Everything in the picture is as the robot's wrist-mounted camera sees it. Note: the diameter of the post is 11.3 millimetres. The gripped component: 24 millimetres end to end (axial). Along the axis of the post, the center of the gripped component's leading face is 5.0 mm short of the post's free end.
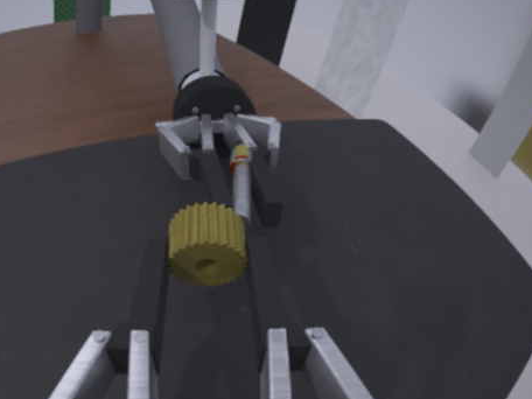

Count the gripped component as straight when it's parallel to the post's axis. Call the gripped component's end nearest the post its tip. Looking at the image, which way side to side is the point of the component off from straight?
Left
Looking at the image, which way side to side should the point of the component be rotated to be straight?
Right
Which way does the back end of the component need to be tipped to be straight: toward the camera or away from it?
The back end needs to be tipped toward the camera.
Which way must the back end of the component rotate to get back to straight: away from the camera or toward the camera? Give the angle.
Toward the camera, 7°
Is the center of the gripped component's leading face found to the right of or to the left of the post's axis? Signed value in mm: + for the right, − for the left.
-17
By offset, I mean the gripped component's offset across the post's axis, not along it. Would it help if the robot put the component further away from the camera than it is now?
No
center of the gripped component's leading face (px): (206, 228)
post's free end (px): (239, 223)
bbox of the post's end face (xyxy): [229, 215, 250, 231]
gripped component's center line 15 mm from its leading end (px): (207, 251)
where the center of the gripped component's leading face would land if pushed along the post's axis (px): (208, 222)
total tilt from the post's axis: 10°
